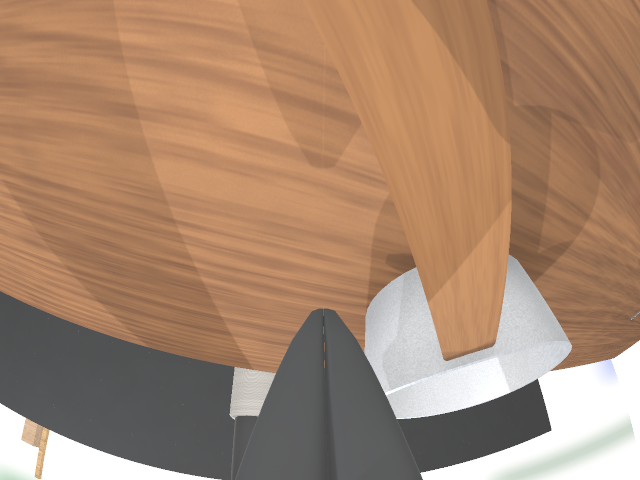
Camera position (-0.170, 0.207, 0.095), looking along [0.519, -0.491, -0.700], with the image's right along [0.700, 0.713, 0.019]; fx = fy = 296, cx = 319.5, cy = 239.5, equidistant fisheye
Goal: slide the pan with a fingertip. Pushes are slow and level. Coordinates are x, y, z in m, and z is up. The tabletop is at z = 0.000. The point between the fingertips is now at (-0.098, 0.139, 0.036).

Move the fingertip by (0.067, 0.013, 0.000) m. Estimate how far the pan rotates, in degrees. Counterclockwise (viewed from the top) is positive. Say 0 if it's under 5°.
0
